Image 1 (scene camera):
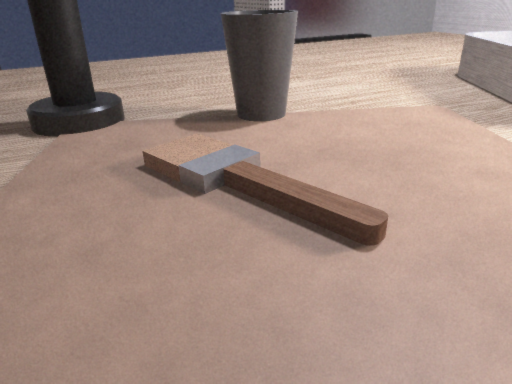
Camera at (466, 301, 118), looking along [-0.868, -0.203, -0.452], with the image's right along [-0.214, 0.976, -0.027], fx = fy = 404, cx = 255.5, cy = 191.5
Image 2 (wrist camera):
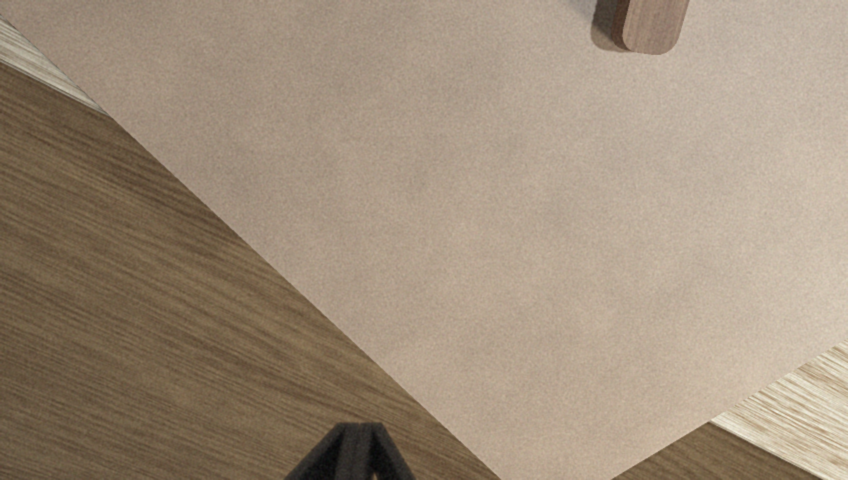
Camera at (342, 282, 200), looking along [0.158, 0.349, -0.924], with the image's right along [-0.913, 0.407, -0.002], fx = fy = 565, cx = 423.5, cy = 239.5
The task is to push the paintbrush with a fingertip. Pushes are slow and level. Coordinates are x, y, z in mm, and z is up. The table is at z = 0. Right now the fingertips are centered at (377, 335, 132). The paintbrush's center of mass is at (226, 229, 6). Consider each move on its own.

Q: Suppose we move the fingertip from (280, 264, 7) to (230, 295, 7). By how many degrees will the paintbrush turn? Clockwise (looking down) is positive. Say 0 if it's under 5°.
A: -26

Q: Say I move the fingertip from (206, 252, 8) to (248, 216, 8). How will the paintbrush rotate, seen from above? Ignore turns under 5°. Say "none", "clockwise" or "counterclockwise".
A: clockwise

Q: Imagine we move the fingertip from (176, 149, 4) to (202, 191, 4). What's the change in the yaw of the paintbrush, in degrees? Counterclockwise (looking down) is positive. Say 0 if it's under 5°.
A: 0

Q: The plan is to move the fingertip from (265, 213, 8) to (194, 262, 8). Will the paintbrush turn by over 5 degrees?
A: Yes.

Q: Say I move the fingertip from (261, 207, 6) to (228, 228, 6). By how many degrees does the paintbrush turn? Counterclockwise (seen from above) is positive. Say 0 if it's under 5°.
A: 0

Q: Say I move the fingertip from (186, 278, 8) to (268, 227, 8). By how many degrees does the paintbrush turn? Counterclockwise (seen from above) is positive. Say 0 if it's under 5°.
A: -36

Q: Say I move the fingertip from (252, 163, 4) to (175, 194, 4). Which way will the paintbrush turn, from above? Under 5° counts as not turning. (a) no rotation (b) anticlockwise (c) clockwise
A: c

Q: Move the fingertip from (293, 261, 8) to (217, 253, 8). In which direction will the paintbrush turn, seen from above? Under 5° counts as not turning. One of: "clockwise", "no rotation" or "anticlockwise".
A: anticlockwise

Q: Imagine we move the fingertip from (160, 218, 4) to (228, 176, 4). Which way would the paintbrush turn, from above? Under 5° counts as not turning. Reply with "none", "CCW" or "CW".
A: CCW

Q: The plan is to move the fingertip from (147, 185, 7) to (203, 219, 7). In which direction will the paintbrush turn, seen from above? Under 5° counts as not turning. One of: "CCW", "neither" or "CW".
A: CCW
